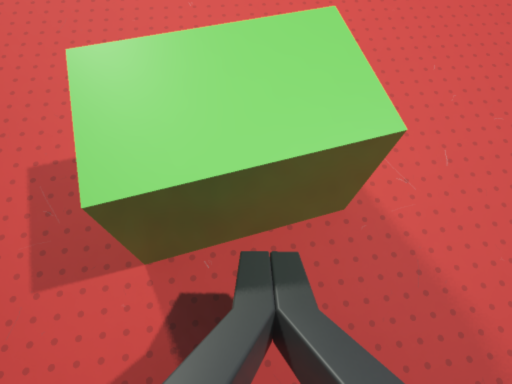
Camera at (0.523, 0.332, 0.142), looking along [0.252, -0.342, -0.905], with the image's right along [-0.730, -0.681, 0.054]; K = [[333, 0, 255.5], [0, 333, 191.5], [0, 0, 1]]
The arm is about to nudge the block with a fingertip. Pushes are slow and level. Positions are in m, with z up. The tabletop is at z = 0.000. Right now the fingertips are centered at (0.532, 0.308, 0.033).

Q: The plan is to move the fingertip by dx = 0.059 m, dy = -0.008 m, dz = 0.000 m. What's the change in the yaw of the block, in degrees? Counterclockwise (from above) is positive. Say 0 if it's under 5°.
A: -37

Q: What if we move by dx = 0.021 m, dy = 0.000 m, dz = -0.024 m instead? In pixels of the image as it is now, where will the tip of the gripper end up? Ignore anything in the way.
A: (224, 244)

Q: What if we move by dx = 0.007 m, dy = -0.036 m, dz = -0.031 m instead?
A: (303, 214)

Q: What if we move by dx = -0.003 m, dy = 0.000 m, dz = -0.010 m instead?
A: (271, 279)
